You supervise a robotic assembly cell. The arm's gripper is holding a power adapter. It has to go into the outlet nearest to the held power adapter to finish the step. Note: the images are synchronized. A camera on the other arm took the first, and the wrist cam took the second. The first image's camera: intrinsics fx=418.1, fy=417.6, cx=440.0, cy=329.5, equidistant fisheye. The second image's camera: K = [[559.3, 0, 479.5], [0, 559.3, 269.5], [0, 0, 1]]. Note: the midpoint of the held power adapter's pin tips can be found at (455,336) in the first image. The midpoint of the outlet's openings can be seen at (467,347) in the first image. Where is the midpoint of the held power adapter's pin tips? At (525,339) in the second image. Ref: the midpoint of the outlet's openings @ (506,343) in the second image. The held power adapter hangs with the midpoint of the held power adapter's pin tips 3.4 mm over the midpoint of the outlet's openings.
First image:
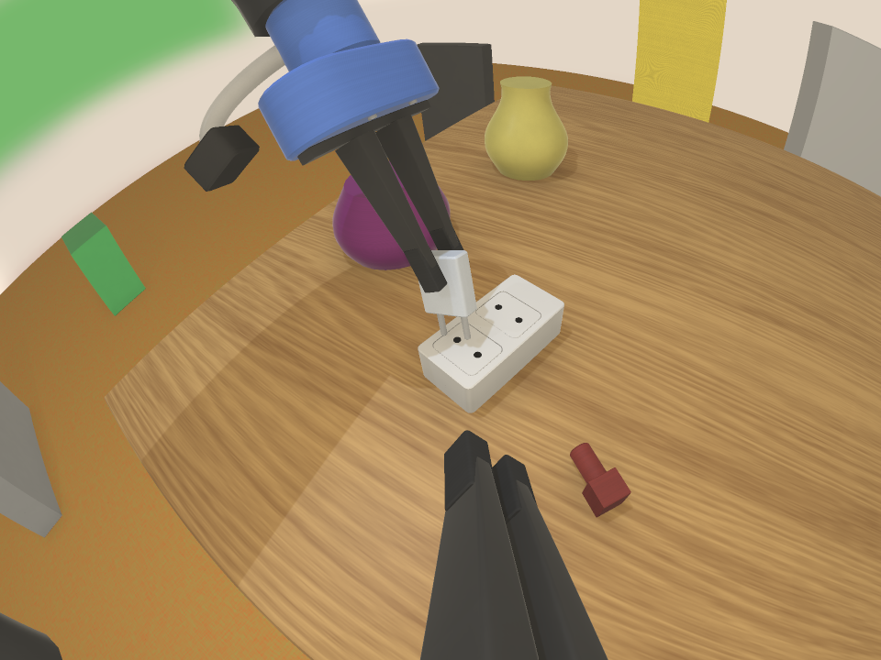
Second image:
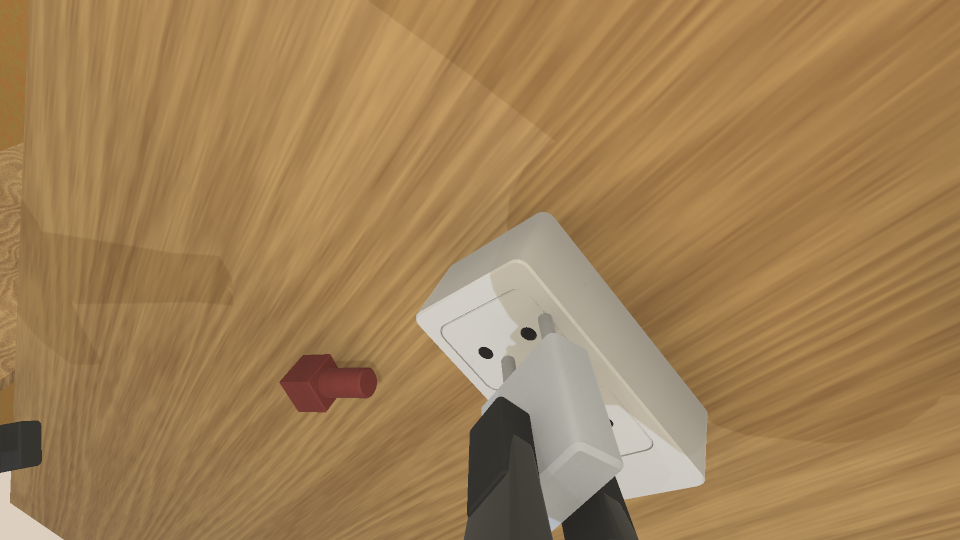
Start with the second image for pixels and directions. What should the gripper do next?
Swing the power adapter's back end 19° left and 12° farther from the camera, pivoting on its tip. Roll it 14° clockwise, as seen from its back end. Move the power adapter 5 mm left and 9 mm farther from the camera. Then slide it straight in.
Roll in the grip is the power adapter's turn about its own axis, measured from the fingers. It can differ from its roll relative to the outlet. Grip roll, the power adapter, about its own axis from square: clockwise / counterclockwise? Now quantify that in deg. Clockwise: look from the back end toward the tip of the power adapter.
counterclockwise, 1°
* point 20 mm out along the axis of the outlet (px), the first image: (465,326)
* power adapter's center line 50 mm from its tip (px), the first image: (441,265)
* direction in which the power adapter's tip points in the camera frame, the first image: [0.19, 0.88, 0.43]
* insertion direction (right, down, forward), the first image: [0.10, 0.66, 0.74]
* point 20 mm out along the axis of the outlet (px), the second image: (485,387)
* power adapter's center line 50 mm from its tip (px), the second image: (548,472)
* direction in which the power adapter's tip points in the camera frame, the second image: [-0.03, -0.50, 0.86]
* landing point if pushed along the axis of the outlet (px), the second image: (529,332)
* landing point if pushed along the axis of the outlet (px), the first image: (456,339)
